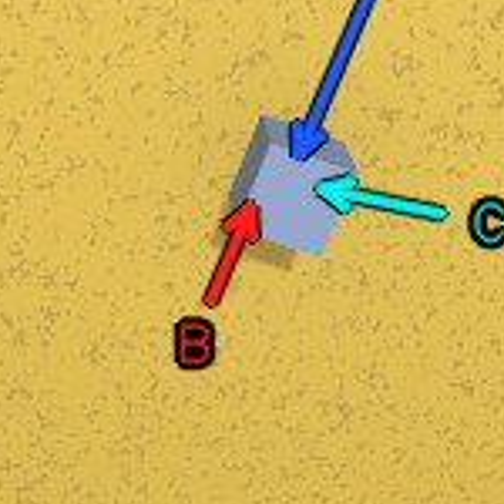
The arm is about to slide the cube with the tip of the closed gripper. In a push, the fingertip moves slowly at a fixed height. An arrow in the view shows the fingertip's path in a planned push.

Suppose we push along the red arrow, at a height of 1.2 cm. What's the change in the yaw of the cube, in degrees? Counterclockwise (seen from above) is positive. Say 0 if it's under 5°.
-30
